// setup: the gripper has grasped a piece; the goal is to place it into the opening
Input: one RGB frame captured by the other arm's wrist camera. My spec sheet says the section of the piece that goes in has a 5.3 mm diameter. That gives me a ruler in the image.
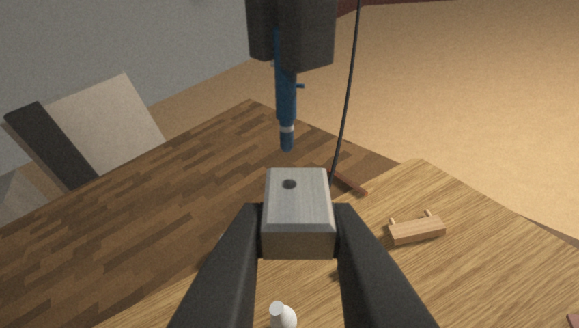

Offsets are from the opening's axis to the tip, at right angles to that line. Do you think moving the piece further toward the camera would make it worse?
No
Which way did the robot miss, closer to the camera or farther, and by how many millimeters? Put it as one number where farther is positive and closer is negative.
+11 mm
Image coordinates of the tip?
(286, 150)
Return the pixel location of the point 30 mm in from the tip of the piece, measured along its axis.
(285, 76)
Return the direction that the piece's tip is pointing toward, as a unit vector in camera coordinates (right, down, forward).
[0.01, 0.82, 0.57]
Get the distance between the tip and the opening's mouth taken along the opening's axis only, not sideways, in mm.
9 mm
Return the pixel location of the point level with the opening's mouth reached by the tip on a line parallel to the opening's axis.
(286, 167)
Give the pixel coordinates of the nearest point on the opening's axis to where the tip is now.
(288, 166)
